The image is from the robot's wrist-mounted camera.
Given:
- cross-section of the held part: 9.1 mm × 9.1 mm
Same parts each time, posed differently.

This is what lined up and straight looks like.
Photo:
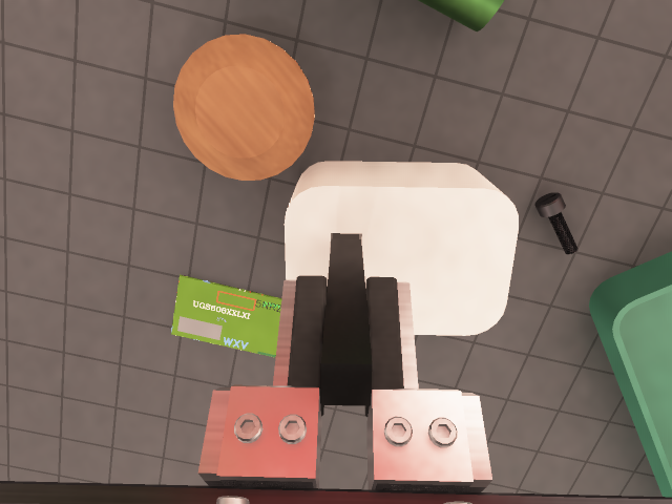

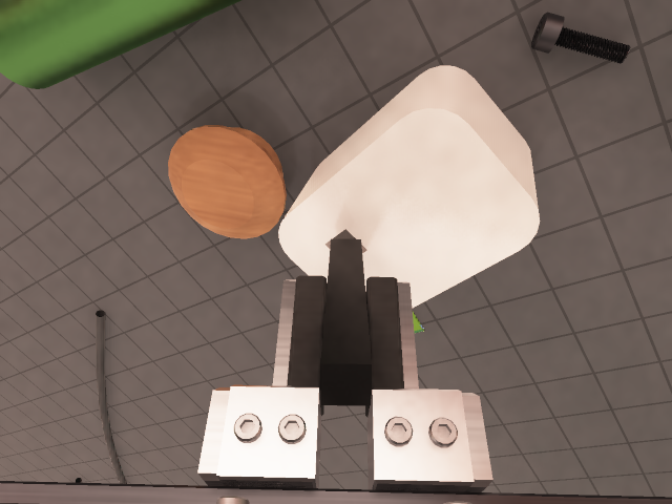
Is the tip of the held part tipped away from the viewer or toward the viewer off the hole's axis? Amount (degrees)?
Away, 18 degrees
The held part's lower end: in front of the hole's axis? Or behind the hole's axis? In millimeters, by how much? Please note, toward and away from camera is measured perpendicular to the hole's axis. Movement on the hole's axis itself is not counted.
In front, 1 mm
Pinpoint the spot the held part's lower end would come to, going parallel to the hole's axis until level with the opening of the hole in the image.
(349, 244)
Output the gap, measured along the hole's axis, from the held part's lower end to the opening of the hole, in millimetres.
5 mm

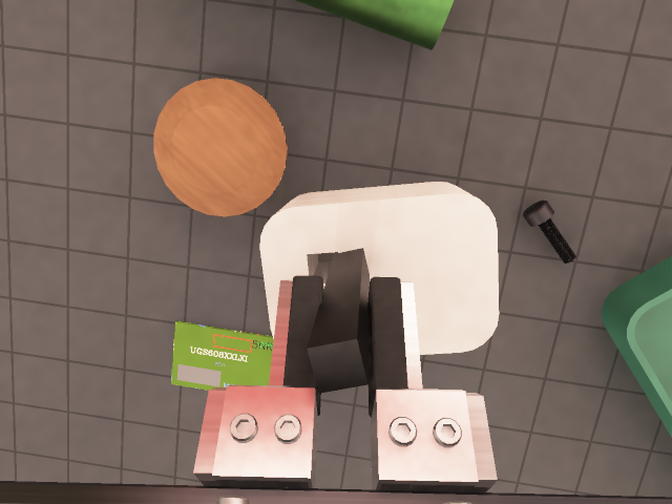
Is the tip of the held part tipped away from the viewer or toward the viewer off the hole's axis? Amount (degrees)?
Toward, 1 degree
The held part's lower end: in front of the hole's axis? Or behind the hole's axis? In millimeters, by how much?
In front, 3 mm
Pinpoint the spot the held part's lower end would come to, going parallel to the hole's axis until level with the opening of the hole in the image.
(352, 264)
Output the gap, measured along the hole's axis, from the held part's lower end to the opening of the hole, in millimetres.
0 mm

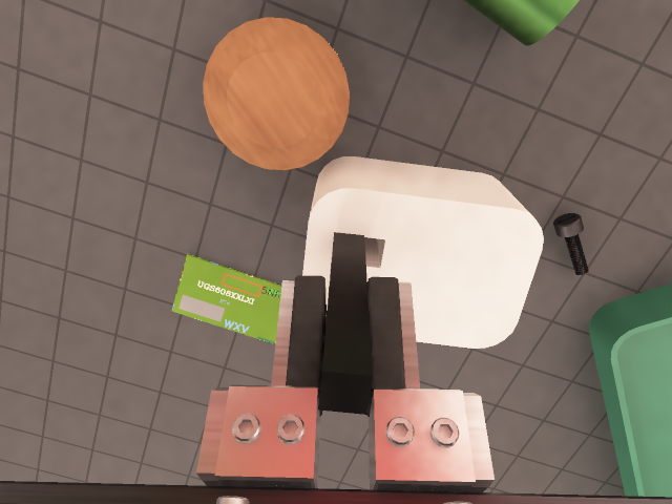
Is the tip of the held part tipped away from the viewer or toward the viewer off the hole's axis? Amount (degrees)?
0 degrees
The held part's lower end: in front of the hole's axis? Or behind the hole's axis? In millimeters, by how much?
In front, 3 mm
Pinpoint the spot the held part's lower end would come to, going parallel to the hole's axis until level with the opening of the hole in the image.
(347, 244)
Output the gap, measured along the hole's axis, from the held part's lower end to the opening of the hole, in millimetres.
2 mm

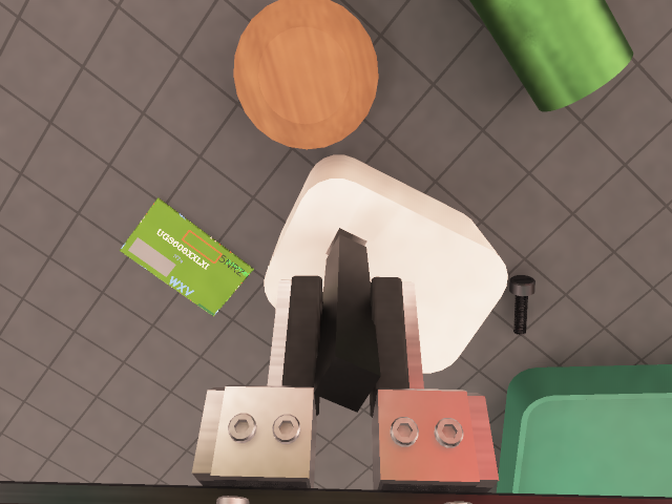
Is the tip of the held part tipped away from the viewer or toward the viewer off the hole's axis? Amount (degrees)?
0 degrees
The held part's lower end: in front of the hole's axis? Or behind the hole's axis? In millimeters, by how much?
0 mm
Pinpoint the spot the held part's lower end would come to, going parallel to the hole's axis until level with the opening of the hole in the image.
(346, 247)
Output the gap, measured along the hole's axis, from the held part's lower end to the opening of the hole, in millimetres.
5 mm

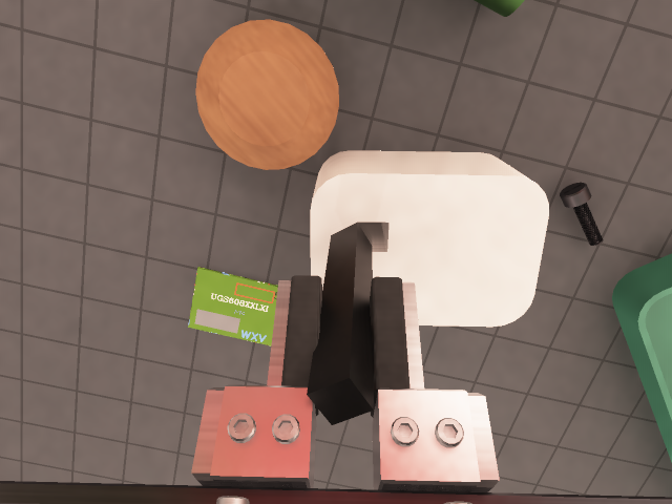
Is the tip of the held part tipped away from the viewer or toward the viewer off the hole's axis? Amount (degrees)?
Toward, 7 degrees
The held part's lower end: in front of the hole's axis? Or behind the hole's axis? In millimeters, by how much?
In front, 1 mm
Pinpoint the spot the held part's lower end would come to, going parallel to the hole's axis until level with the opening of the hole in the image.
(351, 236)
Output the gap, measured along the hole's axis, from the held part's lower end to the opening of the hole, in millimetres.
3 mm

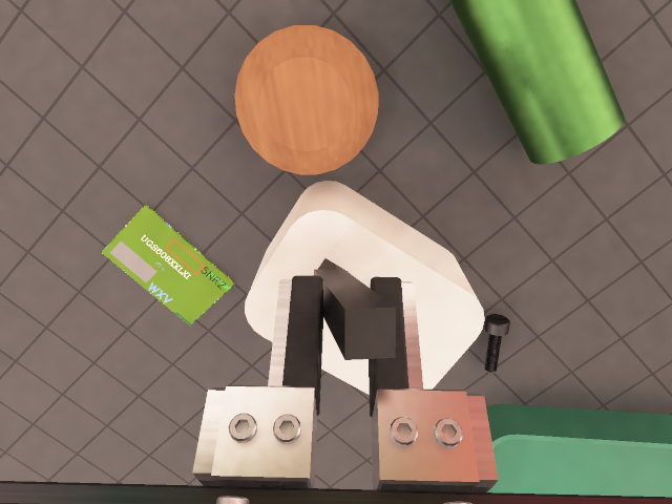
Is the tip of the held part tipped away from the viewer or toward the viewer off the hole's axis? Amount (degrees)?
Away, 18 degrees
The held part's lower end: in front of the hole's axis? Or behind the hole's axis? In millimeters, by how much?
0 mm
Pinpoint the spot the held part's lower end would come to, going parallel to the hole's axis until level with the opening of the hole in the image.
(329, 277)
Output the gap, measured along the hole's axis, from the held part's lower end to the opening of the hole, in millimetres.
5 mm

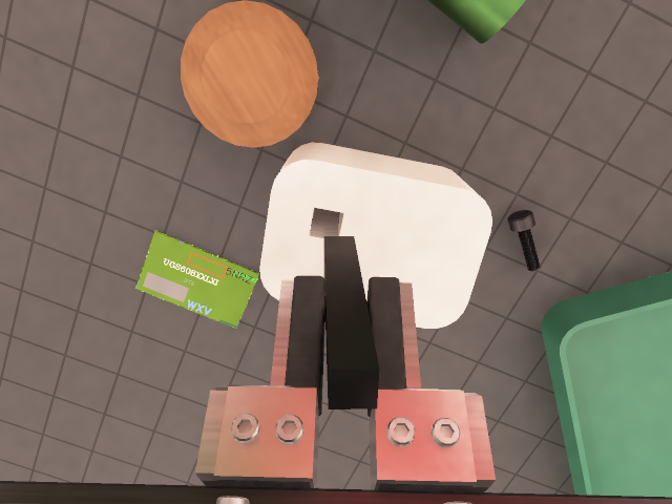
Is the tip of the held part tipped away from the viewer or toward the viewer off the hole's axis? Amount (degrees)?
Toward, 3 degrees
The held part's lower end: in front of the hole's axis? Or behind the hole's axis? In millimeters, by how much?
Behind, 4 mm
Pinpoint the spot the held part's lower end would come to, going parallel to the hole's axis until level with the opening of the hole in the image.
(339, 237)
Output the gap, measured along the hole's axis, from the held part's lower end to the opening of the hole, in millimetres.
11 mm
